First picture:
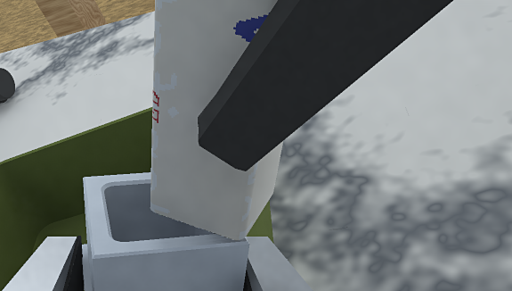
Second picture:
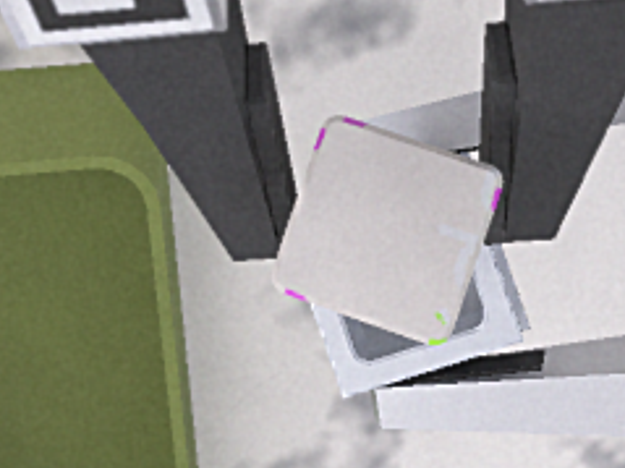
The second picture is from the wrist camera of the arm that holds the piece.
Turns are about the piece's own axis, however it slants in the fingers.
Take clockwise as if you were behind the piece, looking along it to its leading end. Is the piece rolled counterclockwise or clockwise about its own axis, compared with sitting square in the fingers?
Clockwise

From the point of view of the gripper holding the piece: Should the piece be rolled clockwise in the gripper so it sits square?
No

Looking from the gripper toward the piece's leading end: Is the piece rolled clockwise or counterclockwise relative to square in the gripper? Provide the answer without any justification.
Clockwise

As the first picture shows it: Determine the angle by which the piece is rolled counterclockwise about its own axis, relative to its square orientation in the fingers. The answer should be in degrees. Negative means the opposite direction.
-23
